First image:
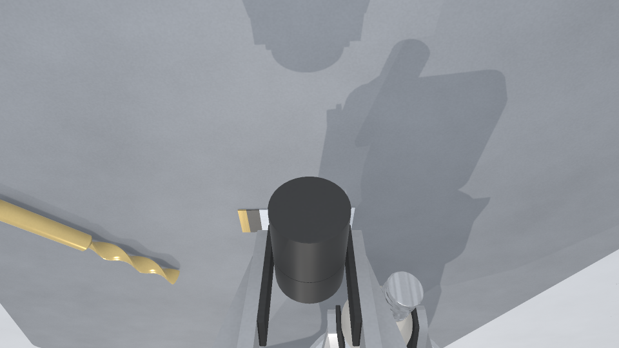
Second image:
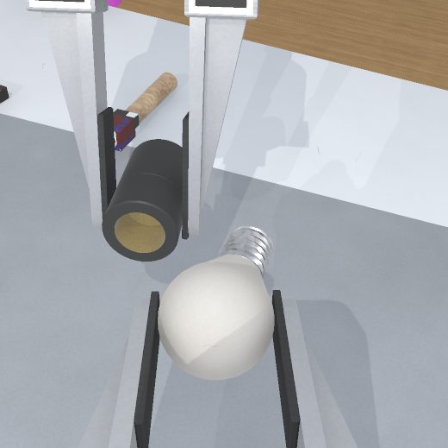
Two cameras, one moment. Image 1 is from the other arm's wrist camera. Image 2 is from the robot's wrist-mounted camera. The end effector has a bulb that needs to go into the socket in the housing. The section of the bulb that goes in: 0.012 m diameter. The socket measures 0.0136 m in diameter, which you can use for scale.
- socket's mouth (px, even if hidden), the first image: [309, 272]
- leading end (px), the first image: [406, 287]
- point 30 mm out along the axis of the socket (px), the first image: [309, 313]
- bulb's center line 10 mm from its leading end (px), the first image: [394, 301]
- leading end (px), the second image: [251, 243]
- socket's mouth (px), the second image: [139, 233]
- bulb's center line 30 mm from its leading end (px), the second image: [211, 330]
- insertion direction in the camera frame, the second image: [0.10, -0.59, 0.80]
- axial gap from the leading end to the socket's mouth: 5 mm
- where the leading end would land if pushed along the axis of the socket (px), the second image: [252, 232]
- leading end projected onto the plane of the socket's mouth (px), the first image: [409, 280]
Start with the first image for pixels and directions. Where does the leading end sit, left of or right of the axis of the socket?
right
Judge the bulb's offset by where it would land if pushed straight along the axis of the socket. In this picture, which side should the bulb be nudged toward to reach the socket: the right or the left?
It should be nudged toward the left.
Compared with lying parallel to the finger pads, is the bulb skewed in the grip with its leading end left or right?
right
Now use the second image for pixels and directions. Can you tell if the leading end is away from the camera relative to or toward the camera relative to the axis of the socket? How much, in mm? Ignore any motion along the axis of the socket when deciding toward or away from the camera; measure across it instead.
toward, 8 mm
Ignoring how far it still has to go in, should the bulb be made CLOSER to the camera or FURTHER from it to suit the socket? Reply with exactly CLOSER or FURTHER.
FURTHER
